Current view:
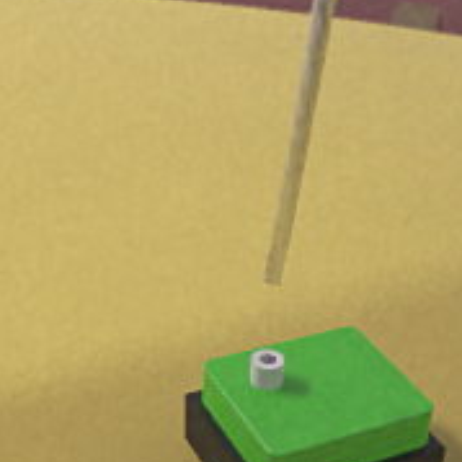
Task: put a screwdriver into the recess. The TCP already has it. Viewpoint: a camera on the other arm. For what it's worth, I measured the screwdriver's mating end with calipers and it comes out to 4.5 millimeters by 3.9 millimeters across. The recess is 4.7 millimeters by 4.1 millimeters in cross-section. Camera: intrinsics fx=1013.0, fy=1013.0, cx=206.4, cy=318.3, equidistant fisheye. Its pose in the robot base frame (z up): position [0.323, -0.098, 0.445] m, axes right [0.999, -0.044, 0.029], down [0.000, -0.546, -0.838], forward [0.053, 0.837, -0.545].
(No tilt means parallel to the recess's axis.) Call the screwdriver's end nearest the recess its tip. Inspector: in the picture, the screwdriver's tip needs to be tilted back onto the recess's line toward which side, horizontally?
Right
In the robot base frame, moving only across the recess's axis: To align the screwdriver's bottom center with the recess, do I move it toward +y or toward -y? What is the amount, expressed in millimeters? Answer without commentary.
+y, 2.7 mm
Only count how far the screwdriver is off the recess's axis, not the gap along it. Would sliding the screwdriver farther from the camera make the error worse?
No
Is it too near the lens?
Yes
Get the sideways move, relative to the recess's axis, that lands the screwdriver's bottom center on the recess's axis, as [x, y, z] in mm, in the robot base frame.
[0.8, 2.7, 0.0]
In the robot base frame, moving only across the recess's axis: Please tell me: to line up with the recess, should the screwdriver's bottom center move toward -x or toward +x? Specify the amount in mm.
+x, 0.8 mm
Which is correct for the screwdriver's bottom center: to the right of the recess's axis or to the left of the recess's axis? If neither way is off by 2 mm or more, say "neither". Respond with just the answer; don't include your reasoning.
neither
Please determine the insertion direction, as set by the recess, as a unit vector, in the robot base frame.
[0.00, 0.00, -1.00]
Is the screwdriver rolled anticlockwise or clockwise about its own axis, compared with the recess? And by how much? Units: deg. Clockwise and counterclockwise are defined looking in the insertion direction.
Unclear from this view: probably between 34° clockwise and 22° anticlockwise. A closer look or another angle would help.
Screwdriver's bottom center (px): (271, 281)
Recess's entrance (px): (267, 359)
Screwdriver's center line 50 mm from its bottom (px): (311, 72)
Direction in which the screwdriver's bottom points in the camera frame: [-0.13, 0.83, 0.53]
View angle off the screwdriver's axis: 60°
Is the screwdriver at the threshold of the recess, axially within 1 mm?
No
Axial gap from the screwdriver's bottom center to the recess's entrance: 23.5 mm
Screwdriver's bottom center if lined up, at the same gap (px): (274, 275)
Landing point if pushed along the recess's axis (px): (265, 365)
